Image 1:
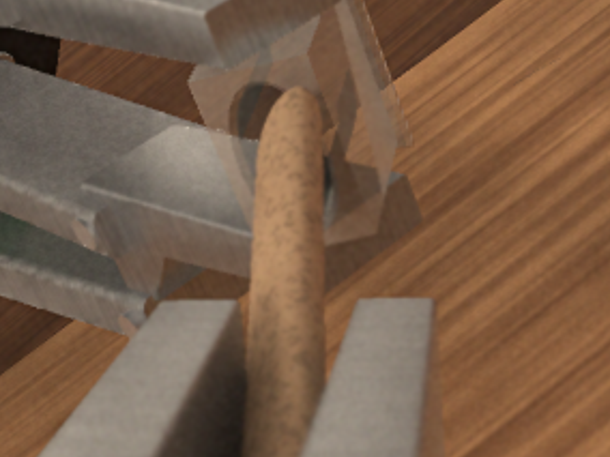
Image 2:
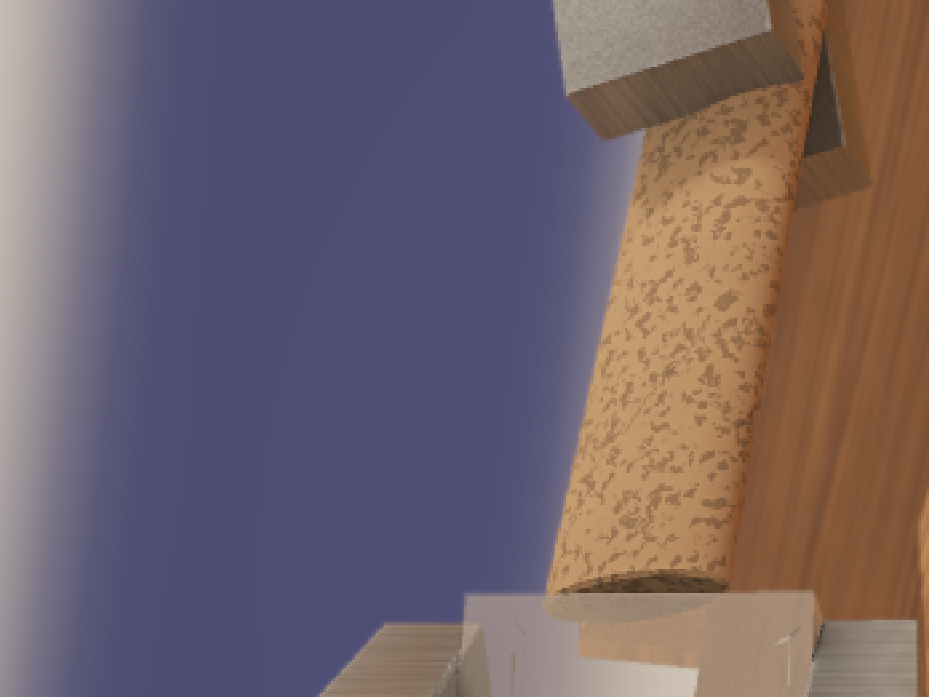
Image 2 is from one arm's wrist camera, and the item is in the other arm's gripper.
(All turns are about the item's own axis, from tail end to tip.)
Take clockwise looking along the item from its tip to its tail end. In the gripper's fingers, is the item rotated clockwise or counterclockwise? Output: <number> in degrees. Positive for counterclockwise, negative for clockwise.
15

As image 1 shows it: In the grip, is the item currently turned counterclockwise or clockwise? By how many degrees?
clockwise, 15 degrees

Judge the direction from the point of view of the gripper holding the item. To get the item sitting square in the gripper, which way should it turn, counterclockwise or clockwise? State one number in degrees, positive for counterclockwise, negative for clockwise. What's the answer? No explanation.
15

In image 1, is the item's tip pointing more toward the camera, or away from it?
away

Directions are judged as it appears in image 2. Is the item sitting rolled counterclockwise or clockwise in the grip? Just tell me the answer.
counterclockwise
